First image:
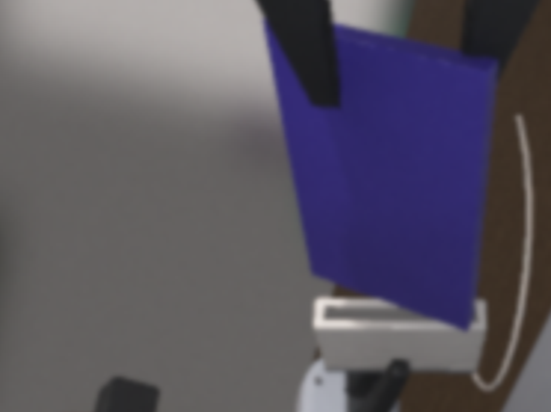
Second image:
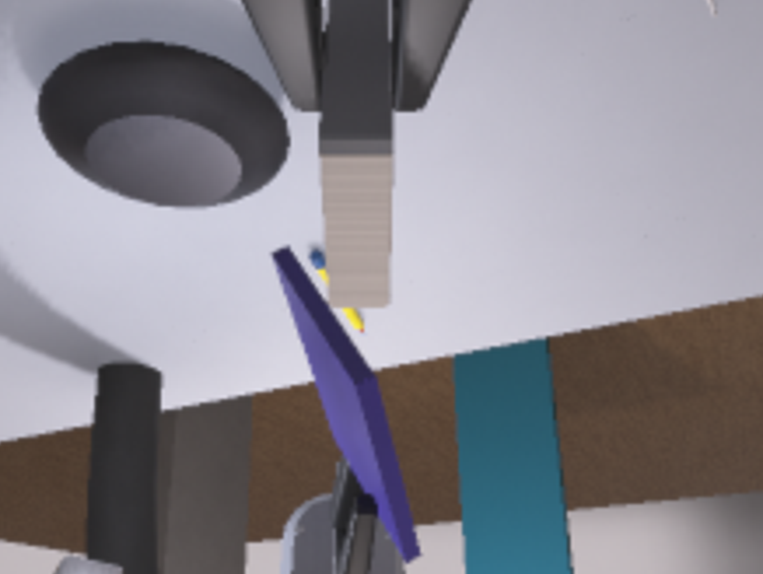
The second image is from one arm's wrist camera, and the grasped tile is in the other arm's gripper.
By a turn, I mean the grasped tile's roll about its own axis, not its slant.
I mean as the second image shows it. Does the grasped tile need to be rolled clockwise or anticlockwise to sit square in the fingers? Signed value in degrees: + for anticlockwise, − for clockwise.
-26

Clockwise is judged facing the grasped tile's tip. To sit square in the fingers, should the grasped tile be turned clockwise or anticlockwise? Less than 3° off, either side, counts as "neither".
Clockwise

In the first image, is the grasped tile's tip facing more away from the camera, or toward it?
Away
